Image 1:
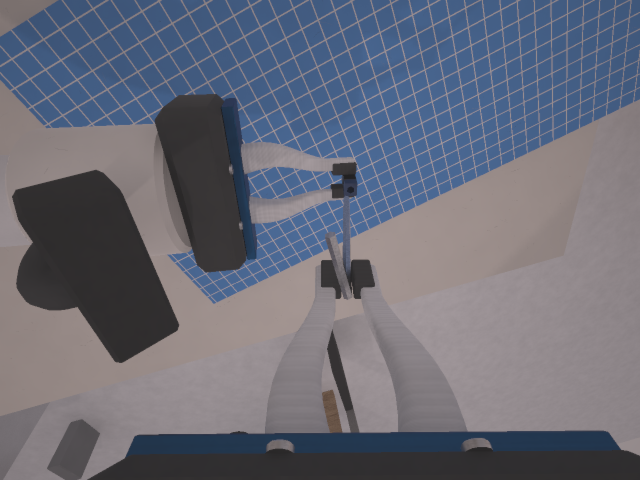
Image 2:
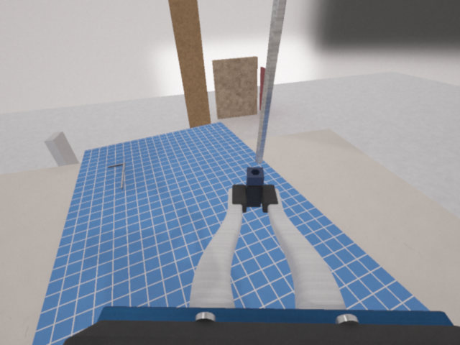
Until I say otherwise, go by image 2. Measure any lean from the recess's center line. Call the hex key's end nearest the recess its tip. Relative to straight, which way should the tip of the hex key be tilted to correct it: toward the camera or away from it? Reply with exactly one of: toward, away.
toward
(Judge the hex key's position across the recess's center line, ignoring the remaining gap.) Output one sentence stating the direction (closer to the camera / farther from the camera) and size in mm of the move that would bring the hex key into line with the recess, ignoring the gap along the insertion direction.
Move it 3.0 mm farther from the camera.
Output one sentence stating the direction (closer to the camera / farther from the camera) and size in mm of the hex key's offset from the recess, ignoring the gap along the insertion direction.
The hex key is 3.0 mm closer to the camera.
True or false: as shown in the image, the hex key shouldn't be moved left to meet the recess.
False
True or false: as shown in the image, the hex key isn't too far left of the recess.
True
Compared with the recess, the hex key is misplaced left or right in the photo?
Right
